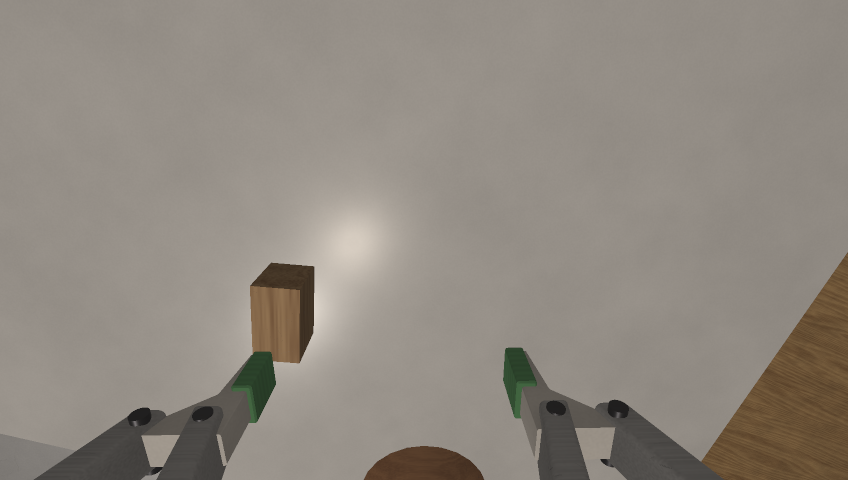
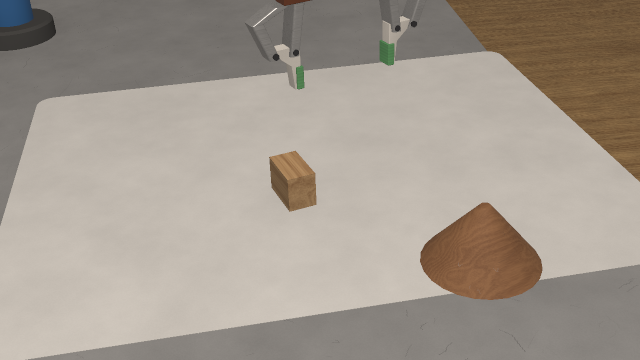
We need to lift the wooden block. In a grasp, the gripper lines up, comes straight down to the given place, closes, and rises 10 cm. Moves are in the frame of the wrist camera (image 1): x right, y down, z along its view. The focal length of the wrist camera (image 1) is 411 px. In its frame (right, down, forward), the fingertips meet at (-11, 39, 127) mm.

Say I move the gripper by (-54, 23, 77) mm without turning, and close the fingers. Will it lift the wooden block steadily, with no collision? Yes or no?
No

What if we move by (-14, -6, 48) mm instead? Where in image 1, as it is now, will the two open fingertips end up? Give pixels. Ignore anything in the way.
(282, 318) and (449, 315)

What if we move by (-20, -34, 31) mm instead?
(252, 255) and (436, 252)
